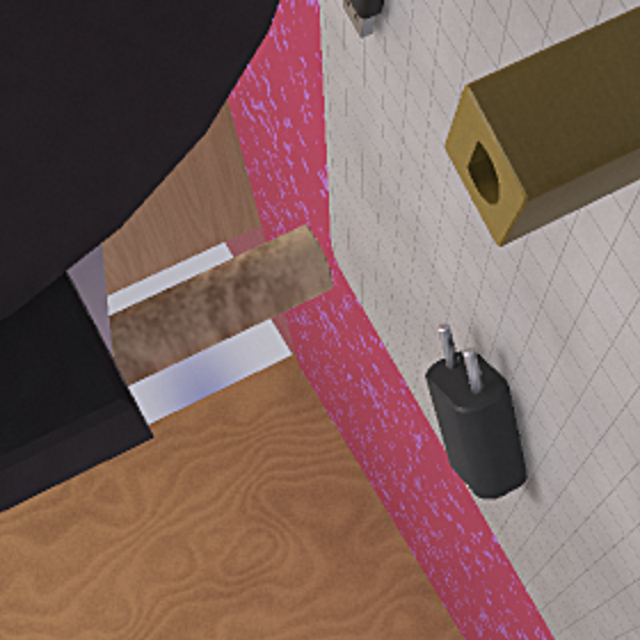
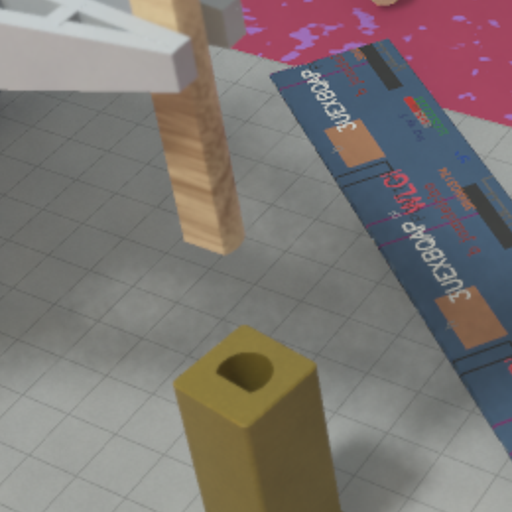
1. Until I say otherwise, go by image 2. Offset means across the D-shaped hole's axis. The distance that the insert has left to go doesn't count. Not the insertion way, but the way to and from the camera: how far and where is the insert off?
3.2 mm too far from the camera

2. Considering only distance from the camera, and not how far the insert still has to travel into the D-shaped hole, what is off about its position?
It is too far from the camera

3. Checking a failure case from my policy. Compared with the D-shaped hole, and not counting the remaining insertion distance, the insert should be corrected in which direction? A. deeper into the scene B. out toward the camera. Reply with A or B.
B

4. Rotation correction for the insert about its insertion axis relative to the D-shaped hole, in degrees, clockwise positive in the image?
+8.5

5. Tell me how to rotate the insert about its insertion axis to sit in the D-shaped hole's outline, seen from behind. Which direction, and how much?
Clockwise, 8.5 degrees
